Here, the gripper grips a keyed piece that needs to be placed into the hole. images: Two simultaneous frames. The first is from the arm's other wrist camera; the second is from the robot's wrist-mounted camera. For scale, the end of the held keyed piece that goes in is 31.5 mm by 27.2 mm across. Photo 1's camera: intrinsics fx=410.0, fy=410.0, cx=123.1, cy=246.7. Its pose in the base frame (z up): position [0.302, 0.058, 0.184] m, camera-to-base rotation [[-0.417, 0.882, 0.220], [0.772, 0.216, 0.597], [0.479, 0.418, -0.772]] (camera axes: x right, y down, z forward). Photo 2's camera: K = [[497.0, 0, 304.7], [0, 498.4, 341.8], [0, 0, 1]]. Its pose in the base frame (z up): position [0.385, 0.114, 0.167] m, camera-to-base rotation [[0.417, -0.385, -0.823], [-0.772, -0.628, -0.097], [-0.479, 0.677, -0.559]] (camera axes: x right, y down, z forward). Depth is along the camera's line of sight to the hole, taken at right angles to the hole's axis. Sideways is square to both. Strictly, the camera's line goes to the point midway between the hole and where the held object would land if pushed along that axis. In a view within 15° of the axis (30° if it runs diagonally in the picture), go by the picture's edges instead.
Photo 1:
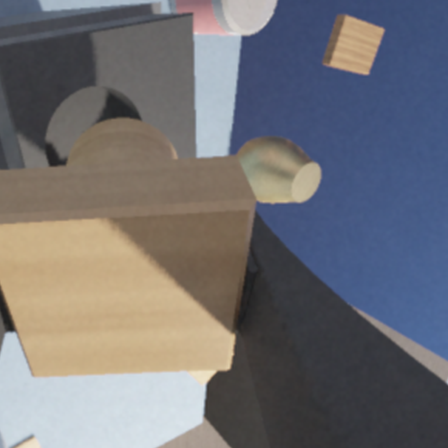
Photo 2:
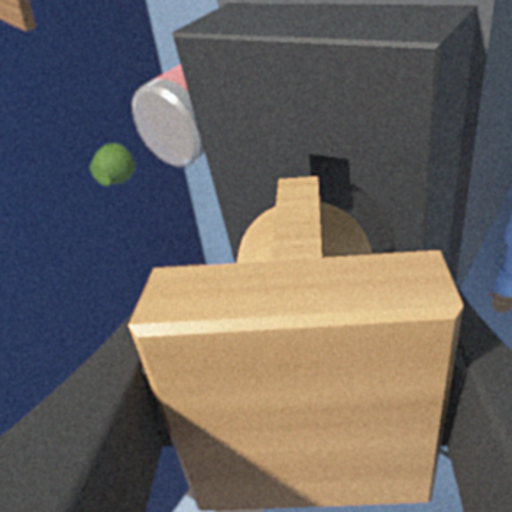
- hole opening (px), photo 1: (97, 144)
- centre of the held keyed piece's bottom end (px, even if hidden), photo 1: (122, 169)
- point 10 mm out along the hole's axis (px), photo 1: (114, 153)
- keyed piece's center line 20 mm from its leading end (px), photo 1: (122, 216)
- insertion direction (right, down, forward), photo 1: [-0.48, -0.42, 0.77]
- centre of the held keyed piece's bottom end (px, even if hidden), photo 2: (305, 260)
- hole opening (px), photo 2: (335, 235)
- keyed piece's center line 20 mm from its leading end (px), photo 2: (305, 318)
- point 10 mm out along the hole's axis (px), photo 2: (314, 261)
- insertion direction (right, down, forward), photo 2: [0.48, -0.68, 0.56]
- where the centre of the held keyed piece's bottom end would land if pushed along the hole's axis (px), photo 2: (335, 223)
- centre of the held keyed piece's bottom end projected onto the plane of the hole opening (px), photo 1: (98, 155)

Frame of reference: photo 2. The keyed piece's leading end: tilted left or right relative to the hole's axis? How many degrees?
19° left

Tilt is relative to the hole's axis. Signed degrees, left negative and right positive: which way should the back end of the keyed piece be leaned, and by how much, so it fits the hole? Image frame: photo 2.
-19°

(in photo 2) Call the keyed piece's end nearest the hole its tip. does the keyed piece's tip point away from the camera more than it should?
yes

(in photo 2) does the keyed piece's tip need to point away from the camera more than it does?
no

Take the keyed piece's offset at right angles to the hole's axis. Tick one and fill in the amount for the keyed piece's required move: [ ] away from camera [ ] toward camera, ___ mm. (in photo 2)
Away from camera, 3 mm

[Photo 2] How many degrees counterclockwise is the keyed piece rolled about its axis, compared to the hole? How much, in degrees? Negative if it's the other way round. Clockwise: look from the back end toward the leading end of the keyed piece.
-1
